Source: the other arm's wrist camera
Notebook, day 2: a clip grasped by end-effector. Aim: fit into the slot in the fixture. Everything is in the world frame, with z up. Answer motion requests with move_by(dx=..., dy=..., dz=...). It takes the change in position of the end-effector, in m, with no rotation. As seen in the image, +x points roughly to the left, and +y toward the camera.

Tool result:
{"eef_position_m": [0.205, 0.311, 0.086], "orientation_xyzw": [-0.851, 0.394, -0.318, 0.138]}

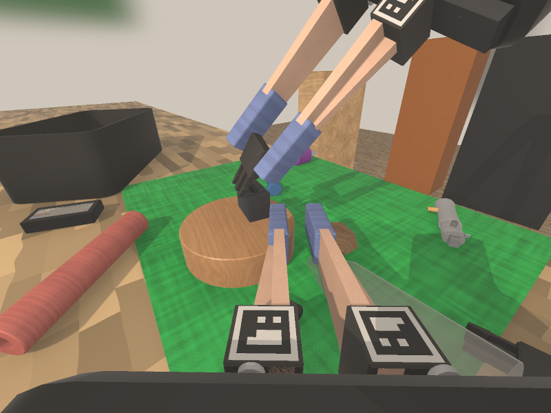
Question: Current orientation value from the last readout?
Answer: [-0.851, 0.394, -0.318, 0.138]
